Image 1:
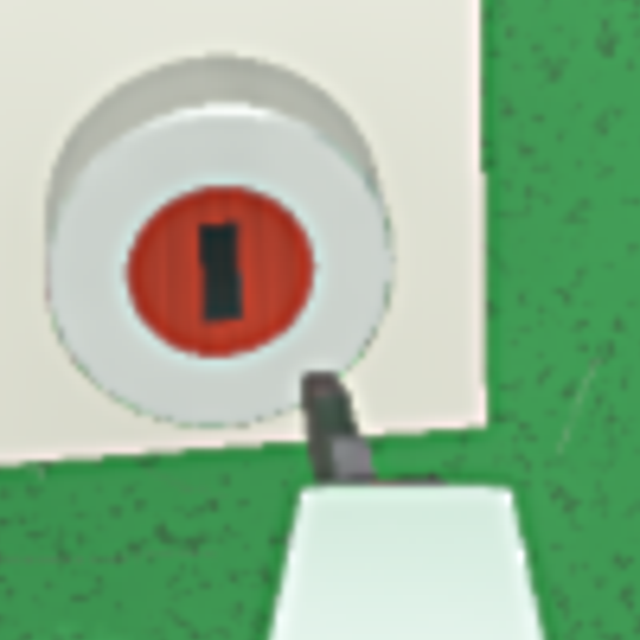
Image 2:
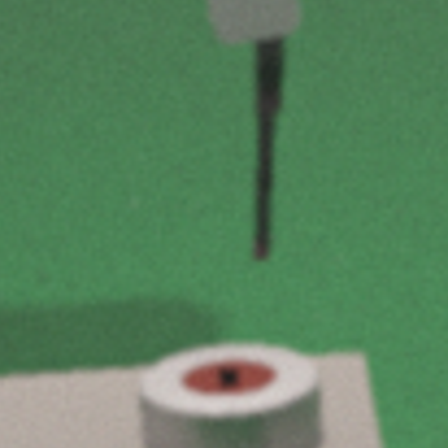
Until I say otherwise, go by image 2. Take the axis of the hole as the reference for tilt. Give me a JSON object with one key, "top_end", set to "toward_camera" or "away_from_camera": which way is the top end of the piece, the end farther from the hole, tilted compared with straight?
{"top_end": "toward_camera"}

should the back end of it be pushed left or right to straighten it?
left

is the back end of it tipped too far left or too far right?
right

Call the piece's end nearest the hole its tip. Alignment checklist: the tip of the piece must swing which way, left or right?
right

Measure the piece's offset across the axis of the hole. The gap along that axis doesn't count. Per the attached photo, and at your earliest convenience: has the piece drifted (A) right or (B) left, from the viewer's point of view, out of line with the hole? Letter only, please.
A

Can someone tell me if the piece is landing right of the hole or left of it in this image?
It's landing right of it.

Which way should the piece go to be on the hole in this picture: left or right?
left
